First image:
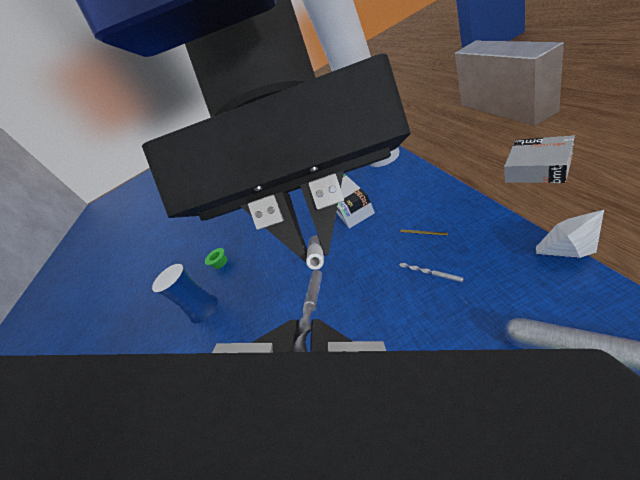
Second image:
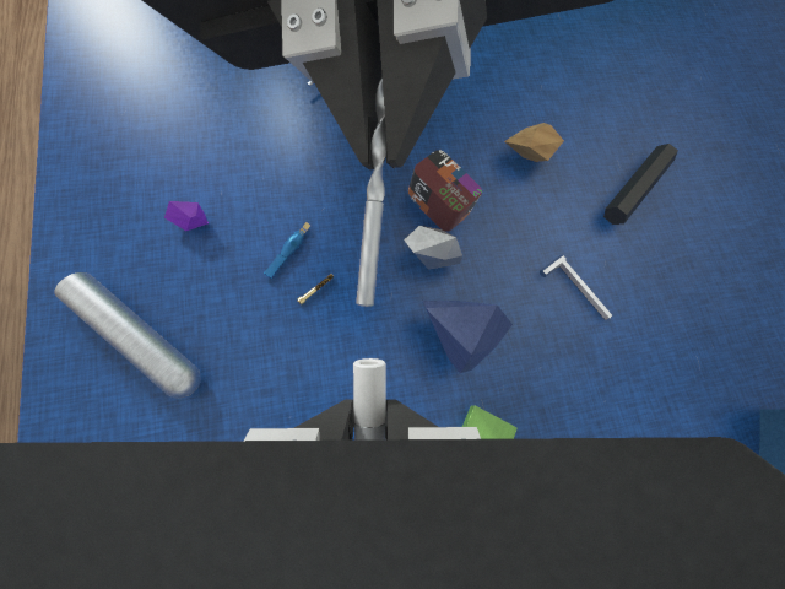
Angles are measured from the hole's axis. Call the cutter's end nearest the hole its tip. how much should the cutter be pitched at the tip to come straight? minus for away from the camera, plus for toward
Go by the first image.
-3°

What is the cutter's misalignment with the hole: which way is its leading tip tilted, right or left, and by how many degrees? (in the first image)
Right, 5 degrees

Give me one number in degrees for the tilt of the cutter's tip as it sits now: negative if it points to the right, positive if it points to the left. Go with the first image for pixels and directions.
-5°

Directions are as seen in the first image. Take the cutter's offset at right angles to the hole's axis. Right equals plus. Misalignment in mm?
1.3 mm

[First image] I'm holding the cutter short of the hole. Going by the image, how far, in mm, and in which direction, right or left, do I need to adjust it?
1.3 mm, left

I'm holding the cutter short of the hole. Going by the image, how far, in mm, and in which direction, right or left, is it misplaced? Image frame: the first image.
1.3 mm, right
